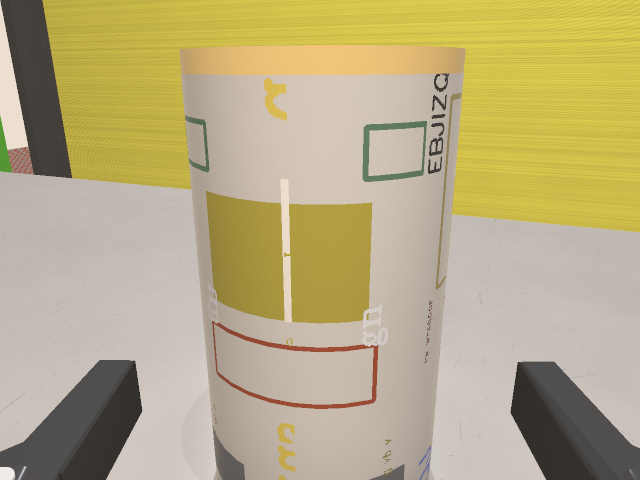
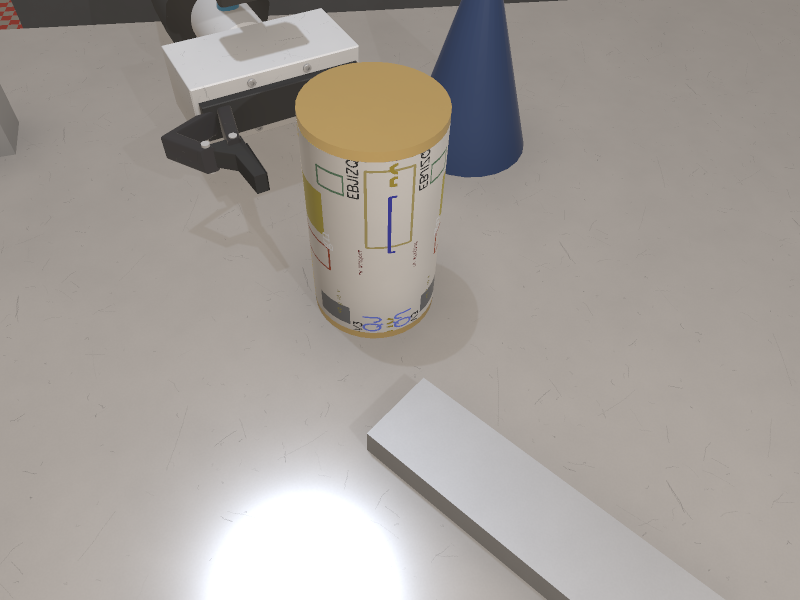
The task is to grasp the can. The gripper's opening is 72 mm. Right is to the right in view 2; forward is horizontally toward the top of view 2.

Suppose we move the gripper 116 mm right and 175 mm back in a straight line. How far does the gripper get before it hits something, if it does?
About 61 mm
